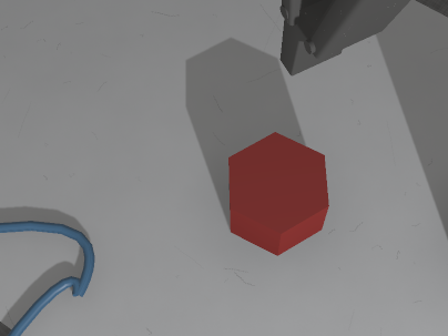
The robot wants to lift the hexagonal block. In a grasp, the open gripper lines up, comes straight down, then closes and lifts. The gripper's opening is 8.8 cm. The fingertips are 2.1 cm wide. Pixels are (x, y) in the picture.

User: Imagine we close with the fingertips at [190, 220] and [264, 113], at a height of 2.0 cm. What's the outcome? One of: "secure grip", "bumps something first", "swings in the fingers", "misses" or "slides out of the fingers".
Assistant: slides out of the fingers
